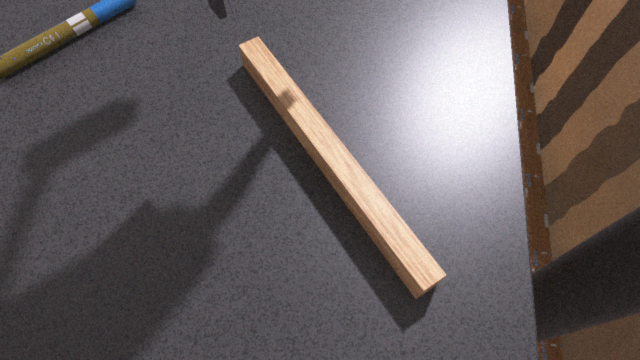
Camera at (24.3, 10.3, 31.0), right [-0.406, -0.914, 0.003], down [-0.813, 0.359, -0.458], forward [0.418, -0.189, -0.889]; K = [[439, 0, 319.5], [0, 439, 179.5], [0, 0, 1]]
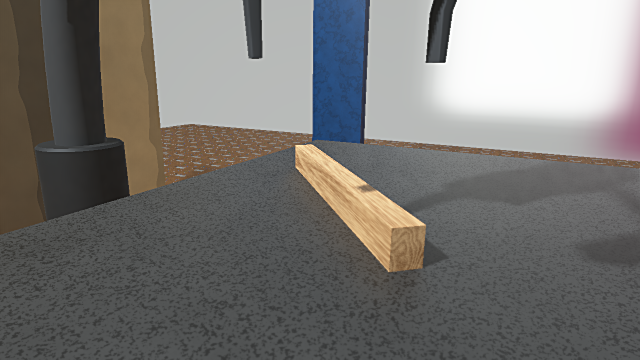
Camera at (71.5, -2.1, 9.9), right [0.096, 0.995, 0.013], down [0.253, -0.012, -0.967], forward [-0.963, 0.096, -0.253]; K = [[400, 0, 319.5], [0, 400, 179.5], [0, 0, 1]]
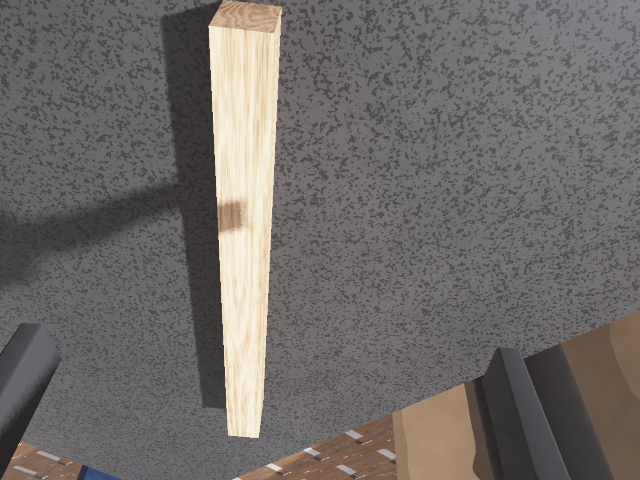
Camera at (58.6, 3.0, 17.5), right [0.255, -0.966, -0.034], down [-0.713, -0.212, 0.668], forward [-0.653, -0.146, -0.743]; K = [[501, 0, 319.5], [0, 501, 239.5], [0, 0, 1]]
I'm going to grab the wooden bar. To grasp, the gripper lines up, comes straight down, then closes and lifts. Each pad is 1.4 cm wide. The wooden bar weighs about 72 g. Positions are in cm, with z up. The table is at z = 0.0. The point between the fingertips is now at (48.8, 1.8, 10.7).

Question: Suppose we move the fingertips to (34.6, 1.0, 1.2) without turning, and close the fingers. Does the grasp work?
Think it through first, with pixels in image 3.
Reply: Open fingertips: (164, 352) and (344, 362)
Their height above the table: 1.2 cm
Way in: clear.
The fingers overlap it by 1.3 cm from their tips.
Width at the pads: 1.9 cm
Once gripped, the pads press on it head-on.
Weight: about 72 g
Center of mass: (246, 287), 5.8 cm horizontally from the middle of where it's gripped
The pads can hold that.
Answer: Yes
